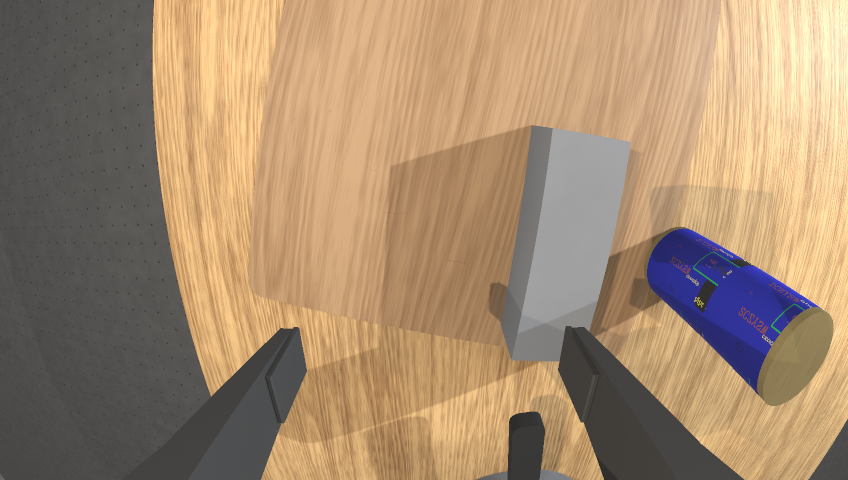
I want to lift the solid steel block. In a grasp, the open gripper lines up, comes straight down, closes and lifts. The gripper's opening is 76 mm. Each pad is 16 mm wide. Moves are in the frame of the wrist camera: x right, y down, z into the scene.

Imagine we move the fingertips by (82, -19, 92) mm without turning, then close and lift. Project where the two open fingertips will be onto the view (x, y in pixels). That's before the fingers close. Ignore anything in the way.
(514, 264) and (641, 262)

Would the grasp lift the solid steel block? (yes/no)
no

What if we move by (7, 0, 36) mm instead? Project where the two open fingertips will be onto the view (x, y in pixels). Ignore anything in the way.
(348, 325) and (547, 323)

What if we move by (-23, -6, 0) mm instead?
(234, 327) and (486, 333)

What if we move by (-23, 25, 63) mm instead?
(298, 362) and (462, 366)

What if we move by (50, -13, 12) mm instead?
(468, 302) and (677, 293)
